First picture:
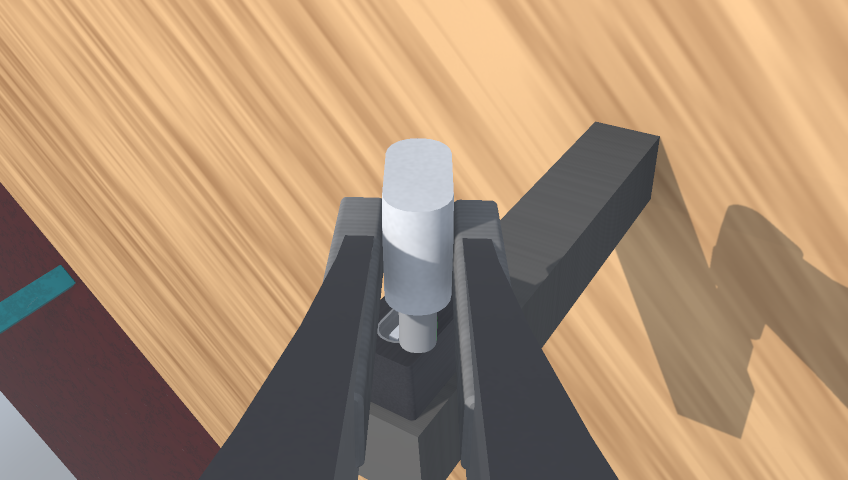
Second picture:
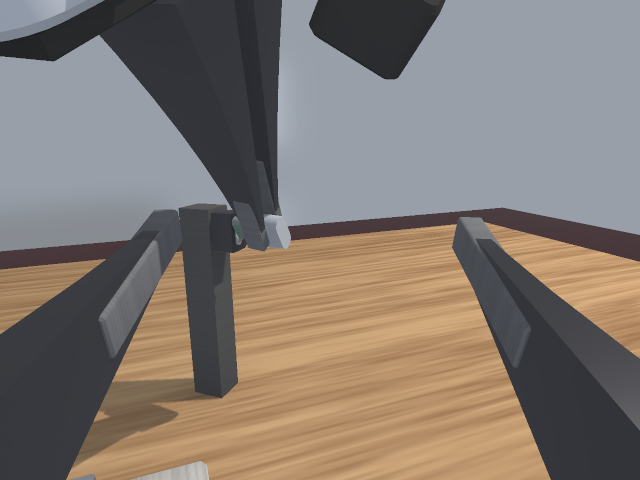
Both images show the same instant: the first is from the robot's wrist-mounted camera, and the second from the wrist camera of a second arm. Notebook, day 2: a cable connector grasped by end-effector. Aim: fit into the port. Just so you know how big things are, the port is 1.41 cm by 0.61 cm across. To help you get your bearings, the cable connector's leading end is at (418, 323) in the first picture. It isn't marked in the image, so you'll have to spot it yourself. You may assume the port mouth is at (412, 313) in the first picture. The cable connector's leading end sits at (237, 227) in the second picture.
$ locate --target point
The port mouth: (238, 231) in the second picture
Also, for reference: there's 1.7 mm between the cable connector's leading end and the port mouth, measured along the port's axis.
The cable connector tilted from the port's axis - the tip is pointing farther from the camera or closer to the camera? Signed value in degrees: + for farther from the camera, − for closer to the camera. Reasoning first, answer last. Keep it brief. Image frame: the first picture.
If it were straight, the cable connector would be seen about 48° from end-on
It's seen about 47° from end-on
Its rear end leans 48 - 47 = 1° closer to the camera, so its tip points farther from the camera
So: 1
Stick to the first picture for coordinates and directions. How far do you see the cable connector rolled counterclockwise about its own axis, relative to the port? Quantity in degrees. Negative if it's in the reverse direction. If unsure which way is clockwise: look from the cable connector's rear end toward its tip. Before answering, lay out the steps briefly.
Across its tip, its midline runs from (400, 323) to (436, 323)
Matched to the port, that would run from (403, 316) to (433, 330)
So it's rolled about 33° counterclockwise
So: 33
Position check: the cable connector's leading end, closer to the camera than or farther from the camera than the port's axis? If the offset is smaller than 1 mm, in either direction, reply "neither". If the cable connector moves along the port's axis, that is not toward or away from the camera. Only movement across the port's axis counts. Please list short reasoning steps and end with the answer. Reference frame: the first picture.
The first picture: tip at (418, 323), port at (412, 313)
The second picture: tip at (237, 227), port at (238, 231)
Let g be the gap along the axis, d the offset away from the first picture's camera, and s the offset to the right in the first picture
s ≈ 0.9 mm
In the first picture it looks -1.6 mm out along the axis: 0.75 g + 0.66 d = -1.6
In the second picture it looks -2.1 mm across the axis (down is positive): 0.63 d + 0.78 s = -2.1
Solving: g = 1.8 mm, d = -4.4 mm
So: Closer
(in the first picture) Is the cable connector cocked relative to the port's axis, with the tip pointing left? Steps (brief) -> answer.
Tip at (418, 323)
20 mm back along its center line: (418, 220)
If it were straight, that would be at (410, 219)
The difference has a component of 7.6 px right
At about 6.97 px/mm, that's 7.6 / 6.97 = 1.1 mm
Its rear end leans asin(1.1 / 20) = 3° that way, so its tip points left
So: Yes
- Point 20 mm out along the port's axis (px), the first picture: (404, 212)
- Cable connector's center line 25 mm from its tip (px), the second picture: (278, 232)
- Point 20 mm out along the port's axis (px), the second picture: (271, 234)
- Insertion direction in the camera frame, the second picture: [-0.93, -0.07, 0.36]
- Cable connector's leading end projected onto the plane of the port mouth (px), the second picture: (234, 227)
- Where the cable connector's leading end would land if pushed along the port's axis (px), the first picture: (418, 331)
